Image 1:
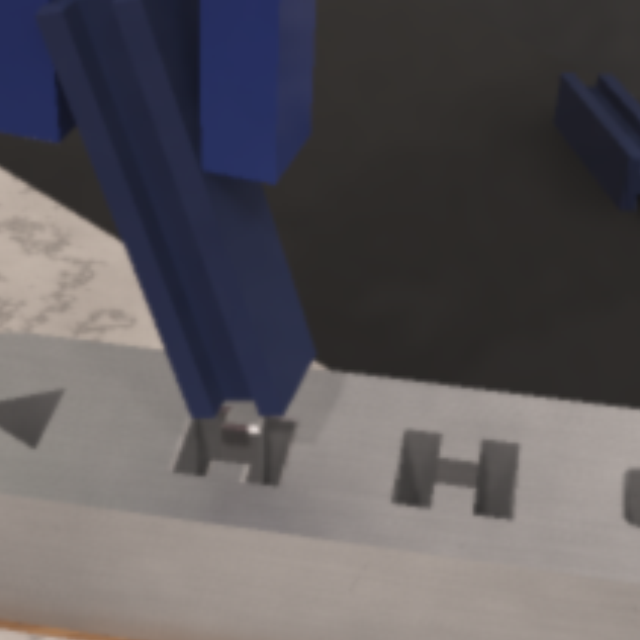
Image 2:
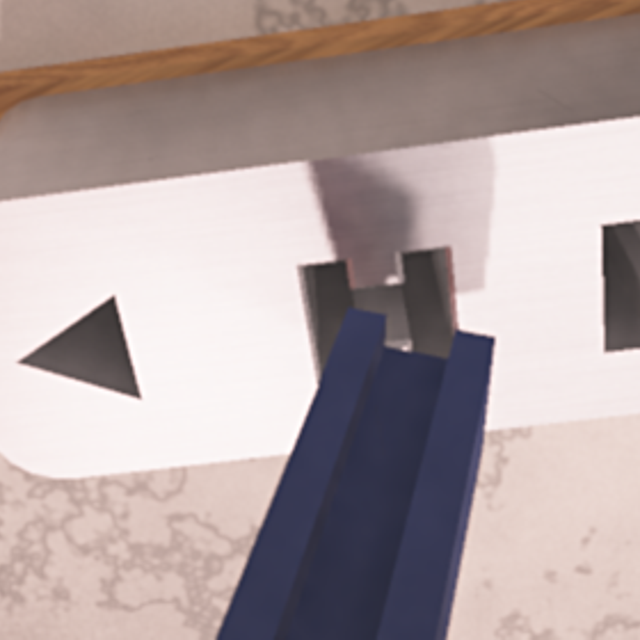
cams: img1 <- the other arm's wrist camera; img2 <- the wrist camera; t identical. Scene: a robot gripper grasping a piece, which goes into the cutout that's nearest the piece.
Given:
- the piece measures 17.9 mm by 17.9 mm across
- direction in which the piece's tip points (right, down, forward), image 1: [0.28, 0.79, 0.55]
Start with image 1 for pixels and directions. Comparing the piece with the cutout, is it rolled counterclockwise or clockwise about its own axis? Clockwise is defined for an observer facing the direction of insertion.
clockwise
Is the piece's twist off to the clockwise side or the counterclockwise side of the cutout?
clockwise
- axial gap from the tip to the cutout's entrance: 12.3 mm
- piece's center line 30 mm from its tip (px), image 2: (361, 570)
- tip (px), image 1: (255, 390)
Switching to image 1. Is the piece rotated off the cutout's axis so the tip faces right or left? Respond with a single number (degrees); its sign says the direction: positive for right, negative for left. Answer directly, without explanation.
17.4
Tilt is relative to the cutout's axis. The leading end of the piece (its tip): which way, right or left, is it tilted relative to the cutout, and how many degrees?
Right, 17.4°
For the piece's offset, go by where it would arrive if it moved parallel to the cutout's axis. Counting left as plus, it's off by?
-3.5 mm
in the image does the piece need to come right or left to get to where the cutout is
left
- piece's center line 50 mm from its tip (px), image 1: (165, 135)
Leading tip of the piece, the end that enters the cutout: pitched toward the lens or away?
Toward the lens
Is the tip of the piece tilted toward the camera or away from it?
toward
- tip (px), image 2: (418, 373)
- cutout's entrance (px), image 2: (381, 317)
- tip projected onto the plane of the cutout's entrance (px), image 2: (407, 312)
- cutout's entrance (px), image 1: (235, 443)
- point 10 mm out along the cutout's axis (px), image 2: (388, 366)
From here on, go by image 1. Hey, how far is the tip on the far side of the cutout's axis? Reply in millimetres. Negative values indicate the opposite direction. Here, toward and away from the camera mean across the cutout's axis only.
-0.3
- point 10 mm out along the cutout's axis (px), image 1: (235, 399)
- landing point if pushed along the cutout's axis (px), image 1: (254, 444)
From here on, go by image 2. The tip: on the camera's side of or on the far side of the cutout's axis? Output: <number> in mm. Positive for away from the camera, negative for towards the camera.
-0.2
